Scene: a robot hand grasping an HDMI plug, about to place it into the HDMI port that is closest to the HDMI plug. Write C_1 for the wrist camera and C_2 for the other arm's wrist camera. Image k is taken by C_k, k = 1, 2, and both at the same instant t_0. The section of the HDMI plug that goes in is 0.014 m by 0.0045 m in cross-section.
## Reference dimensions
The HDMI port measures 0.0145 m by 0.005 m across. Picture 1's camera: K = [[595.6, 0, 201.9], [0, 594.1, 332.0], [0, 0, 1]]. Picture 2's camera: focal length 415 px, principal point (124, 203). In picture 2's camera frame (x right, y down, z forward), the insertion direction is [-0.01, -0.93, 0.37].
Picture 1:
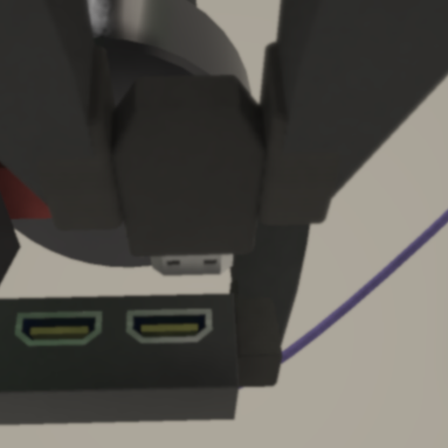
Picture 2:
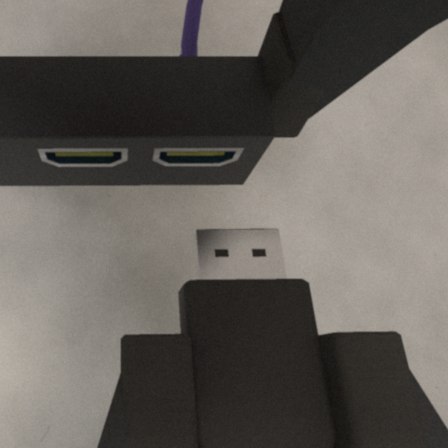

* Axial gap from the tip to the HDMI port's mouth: 16 mm
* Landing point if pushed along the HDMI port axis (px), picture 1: (193, 311)
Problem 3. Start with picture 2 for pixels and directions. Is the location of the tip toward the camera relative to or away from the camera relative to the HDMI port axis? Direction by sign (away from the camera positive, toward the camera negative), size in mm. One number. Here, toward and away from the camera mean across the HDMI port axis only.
-2
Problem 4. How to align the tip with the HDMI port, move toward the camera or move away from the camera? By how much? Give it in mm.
2 mm away
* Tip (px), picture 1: (192, 265)
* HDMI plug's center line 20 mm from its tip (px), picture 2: (248, 355)
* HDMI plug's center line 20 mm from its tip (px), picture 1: (189, 188)
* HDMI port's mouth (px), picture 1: (169, 326)
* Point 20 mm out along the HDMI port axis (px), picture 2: (204, 257)
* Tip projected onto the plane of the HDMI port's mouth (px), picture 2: (224, 149)
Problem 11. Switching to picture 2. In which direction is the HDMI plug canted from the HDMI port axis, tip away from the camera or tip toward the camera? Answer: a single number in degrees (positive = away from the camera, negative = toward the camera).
0
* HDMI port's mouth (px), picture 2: (196, 157)
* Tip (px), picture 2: (234, 232)
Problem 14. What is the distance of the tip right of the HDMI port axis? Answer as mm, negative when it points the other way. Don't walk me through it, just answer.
5
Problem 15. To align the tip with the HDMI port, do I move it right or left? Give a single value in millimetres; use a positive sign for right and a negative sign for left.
-5
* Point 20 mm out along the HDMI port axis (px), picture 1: (163, 269)
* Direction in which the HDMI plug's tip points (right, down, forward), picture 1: [0.00, 0.46, 0.89]
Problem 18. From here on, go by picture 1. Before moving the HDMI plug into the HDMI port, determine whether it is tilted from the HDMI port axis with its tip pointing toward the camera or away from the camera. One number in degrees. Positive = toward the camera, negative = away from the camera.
0
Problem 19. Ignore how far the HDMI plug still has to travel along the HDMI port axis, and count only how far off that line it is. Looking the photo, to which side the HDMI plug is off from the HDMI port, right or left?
Right
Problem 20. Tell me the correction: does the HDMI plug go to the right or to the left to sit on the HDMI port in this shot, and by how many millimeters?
To the left, 5 millimeters
